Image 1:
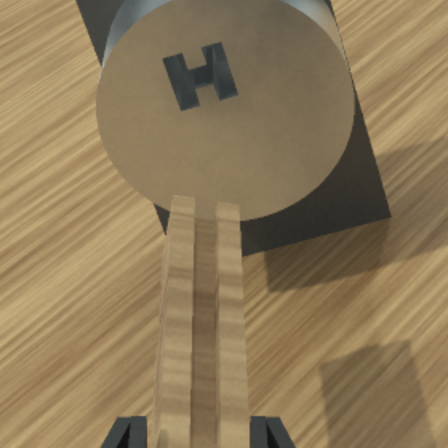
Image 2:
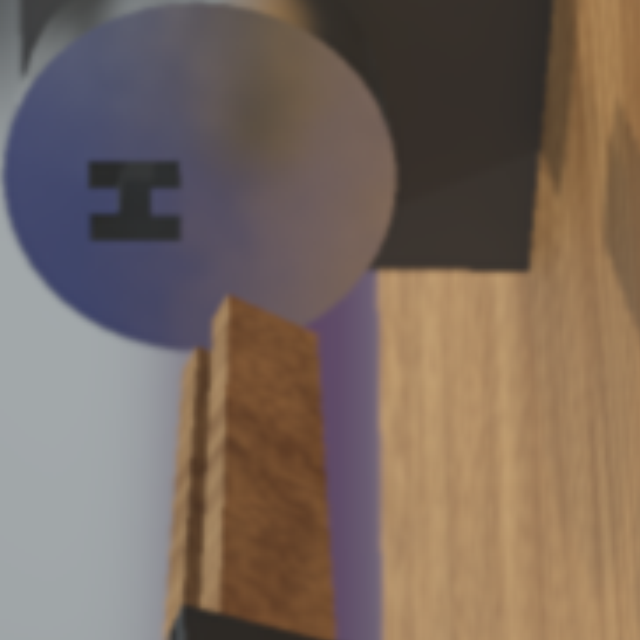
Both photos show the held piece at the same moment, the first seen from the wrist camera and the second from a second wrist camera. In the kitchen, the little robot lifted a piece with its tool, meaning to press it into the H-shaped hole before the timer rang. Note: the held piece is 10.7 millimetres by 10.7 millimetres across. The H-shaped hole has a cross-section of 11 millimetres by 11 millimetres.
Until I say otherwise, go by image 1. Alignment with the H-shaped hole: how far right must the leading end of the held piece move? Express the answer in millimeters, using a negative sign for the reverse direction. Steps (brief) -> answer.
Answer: Tip at [200, 226], H-shaped hole at [200, 77]
Gap along the axis ≈ 26.5 mm
Pushed straight in, it lands at [201, 149]
Its miss has a component of 2.1 px right
Scale that way ≈ 5.52 px/mm
Offset = 2.1 / 5.52 = 0.4 mm
=> -0.4
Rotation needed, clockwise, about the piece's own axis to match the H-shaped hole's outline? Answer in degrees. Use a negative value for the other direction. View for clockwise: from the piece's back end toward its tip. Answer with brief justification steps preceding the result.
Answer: Across its tip, its midline runs from [171, 221] to [229, 230]
Matched to the H-shaped hole, that would run from [172, 233] to [229, 218]
So it's rolled about 27° clockwise
=> -27
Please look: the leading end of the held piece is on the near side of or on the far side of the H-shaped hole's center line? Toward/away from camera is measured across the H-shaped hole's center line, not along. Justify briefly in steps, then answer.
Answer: Image 1: tip at [200, 226], H-shaped hole at [200, 77]
Image 2: tip at [249, 349], H-shaped hole at [134, 201]
Let g be the gap along the axis, d the offset away from image 1's camera, and s the offset to the right in image 1
s ≈ 0.4 mm
In image 1 it looks 24.3 mm out along the axis: 0.42 g + 0.91 d = 24.3
In image 2 it looks 14.4 mm across the axis (right is positive): 0.98 d + 0.18 s = 14.4
Solving: g = 26.2 mm, d = 14.6 mm
=> far side
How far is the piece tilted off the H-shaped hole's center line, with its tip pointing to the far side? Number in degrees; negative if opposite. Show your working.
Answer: If it were straight, the piece would be seen about 32° from end-on
It's seen about 32° from end-on
Its back end leans 32 - 32 = 0°
=> 0
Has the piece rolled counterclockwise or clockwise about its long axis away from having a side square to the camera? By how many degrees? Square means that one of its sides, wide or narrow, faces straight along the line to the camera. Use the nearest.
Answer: 9 degrees clockwise
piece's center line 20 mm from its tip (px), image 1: [199, 298]
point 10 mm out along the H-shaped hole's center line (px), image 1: [200, 101]
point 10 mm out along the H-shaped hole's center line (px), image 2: [128, 241]
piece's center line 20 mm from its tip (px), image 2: [249, 458]
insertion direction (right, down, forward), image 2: [-0.04, -0.41, 0.91]
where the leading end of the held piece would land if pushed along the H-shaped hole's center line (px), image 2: [250, 233]
